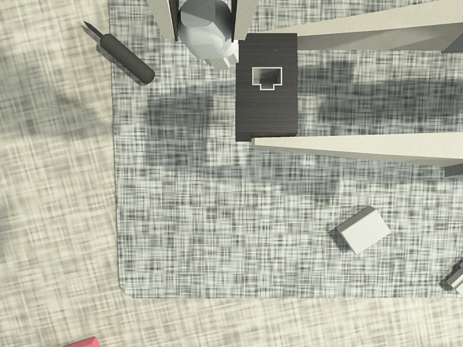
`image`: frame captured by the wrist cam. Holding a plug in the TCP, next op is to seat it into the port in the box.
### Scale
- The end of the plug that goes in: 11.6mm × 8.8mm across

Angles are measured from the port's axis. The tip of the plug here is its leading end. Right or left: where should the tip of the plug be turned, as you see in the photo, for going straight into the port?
left

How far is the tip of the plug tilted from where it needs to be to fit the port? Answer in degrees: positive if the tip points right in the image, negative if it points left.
+10°

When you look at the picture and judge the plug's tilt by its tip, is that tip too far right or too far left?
The tip is too far right.

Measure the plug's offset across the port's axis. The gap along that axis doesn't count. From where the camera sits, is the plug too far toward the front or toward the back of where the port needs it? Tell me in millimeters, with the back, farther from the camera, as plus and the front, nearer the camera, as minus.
-2.0 mm

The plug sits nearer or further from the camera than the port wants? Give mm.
Nearer, 2.0 mm.

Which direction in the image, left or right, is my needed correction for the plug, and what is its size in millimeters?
Right, 18.1 mm
